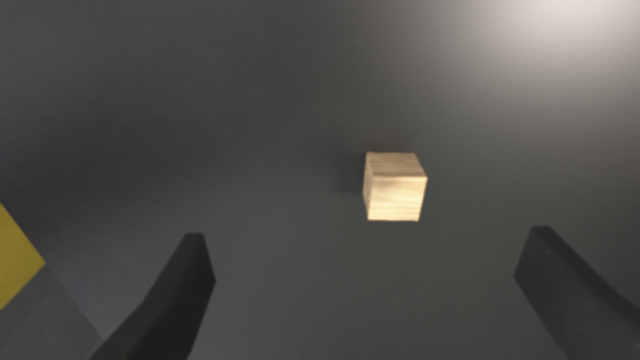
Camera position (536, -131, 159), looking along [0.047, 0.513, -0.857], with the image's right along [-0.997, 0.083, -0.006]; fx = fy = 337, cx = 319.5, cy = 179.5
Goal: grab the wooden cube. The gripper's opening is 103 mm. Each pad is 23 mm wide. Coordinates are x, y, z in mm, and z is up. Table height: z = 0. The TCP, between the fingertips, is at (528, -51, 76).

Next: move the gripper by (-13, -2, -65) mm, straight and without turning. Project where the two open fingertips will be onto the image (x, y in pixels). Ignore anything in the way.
(271, 160) and (481, 155)

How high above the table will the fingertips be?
11 mm

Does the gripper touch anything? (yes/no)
no

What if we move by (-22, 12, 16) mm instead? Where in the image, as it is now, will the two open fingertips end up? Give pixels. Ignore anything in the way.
(274, 321) and (613, 316)

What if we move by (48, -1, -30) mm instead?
(118, 211) and (365, 206)

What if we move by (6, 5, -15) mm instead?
(207, 242) and (481, 236)

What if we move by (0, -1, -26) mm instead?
(228, 210) and (488, 204)
